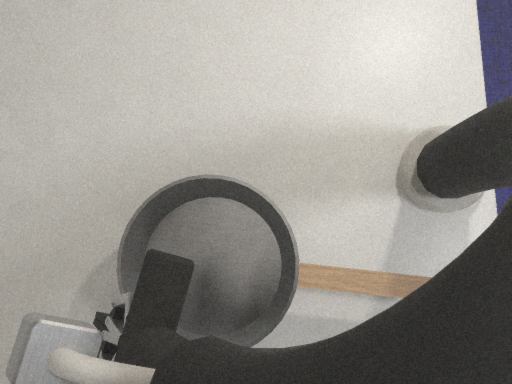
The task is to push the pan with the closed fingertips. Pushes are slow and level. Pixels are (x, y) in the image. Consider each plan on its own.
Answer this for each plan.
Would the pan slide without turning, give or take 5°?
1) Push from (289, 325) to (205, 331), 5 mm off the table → No.
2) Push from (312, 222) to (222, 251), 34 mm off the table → No.
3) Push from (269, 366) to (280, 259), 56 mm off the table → No.
